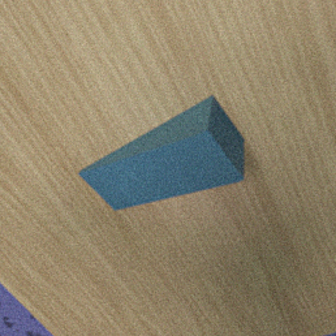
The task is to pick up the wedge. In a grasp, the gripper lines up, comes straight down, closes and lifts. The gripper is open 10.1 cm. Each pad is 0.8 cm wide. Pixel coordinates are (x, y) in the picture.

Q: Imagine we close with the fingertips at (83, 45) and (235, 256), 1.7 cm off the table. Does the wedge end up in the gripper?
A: Yes
